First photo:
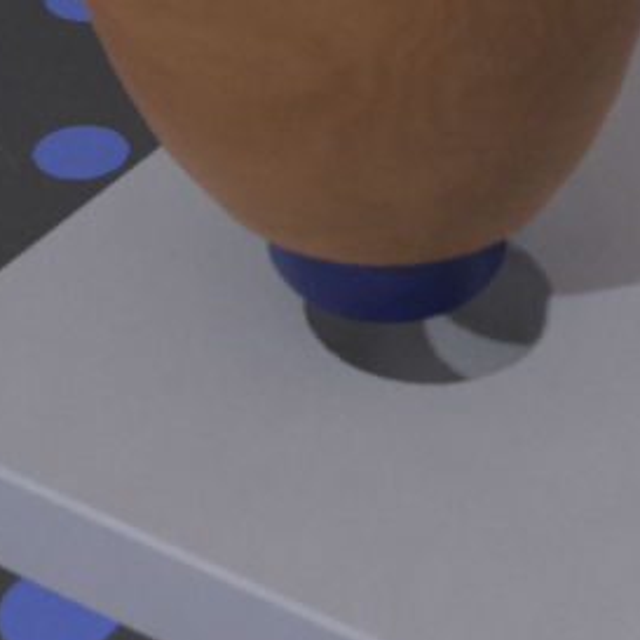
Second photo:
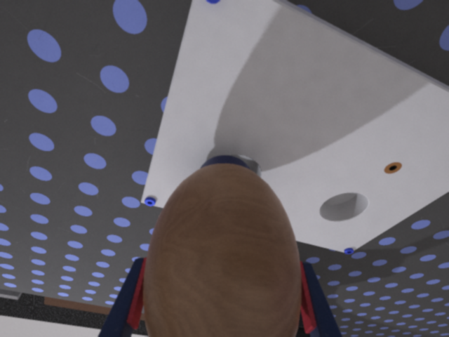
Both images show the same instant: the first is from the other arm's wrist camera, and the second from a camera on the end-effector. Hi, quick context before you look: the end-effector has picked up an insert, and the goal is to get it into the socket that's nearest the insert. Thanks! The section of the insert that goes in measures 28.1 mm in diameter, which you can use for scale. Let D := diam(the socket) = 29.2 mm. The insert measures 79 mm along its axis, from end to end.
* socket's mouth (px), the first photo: (430, 298)
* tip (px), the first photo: (389, 249)
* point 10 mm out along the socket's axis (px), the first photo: (428, 230)
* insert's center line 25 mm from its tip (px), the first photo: (378, 60)
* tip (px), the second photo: (225, 173)
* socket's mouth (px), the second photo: (235, 175)
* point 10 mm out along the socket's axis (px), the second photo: (235, 188)
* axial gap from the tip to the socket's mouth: 3 mm
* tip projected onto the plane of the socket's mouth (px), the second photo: (225, 169)
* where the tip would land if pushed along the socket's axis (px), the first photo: (390, 271)

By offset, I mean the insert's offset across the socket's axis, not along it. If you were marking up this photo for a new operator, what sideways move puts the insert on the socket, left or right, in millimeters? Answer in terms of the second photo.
Right, 6 mm

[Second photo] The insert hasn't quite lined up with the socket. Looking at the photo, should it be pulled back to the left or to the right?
It should be pulled back to the right.

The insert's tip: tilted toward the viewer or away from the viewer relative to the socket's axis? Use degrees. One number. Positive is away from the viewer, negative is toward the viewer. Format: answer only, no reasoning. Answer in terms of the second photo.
0

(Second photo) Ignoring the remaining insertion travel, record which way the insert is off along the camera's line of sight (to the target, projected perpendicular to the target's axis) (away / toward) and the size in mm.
Toward, 4 mm

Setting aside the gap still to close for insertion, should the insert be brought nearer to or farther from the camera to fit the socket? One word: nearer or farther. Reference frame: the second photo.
farther

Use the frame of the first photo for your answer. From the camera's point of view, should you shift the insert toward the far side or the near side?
The near side

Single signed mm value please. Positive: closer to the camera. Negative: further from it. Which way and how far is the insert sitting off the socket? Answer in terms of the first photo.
-5

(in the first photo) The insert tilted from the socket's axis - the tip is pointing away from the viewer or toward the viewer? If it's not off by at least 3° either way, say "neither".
neither

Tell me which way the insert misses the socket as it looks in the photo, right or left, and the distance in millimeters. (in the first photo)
Left, 5 millimeters

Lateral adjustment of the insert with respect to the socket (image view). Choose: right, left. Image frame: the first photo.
Right
